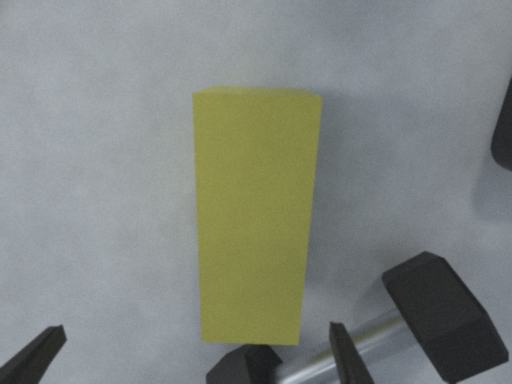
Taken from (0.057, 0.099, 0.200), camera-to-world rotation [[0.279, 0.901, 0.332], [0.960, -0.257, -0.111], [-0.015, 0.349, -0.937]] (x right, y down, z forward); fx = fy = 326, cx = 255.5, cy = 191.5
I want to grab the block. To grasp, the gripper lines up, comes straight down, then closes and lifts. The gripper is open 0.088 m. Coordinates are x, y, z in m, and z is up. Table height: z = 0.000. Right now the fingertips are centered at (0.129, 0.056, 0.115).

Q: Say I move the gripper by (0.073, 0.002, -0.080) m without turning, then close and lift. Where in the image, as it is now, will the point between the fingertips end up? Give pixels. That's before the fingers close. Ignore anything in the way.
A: (261, 322)

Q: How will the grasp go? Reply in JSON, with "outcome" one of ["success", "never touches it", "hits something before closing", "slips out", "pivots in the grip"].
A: {"outcome": "never touches it"}

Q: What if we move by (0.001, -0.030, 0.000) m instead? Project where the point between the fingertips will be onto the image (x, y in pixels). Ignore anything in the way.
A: (114, 351)

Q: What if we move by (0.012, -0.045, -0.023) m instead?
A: (116, 334)

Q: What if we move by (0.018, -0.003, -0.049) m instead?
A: (221, 285)

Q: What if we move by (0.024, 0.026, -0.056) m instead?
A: (280, 273)

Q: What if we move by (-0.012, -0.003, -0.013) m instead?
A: (184, 278)

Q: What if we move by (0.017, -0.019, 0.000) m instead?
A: (163, 378)

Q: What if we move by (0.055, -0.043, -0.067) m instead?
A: (180, 330)
